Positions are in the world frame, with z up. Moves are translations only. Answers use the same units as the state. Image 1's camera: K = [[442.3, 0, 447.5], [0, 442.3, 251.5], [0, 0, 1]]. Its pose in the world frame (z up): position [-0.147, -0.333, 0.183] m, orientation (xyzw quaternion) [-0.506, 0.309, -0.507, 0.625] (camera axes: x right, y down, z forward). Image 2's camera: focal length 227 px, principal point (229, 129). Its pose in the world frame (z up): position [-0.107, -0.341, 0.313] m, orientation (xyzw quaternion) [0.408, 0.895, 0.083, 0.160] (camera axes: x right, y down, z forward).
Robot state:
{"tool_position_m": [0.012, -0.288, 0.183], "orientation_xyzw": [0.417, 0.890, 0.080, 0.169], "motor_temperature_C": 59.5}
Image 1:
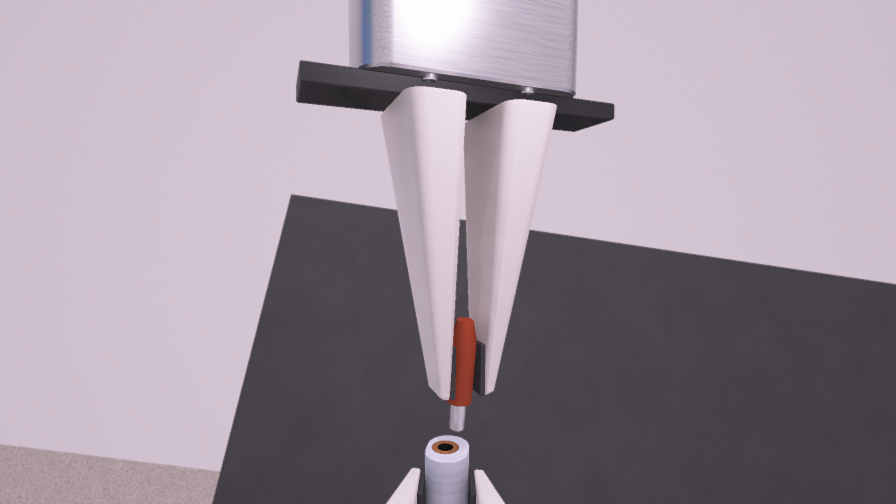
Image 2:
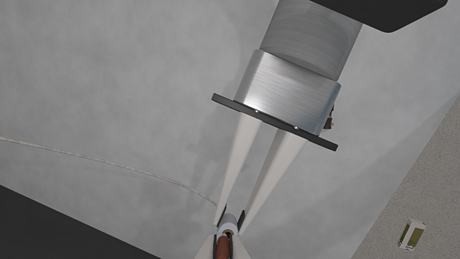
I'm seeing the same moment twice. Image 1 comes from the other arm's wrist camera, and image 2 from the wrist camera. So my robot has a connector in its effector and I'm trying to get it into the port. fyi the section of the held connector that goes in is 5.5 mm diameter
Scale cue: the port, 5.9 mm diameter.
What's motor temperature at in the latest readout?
59.5 C
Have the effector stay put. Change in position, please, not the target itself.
[0.000, 0.000, 0.000]
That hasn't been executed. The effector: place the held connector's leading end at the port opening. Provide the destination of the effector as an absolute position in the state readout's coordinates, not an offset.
[0.014, -0.284, 0.176]
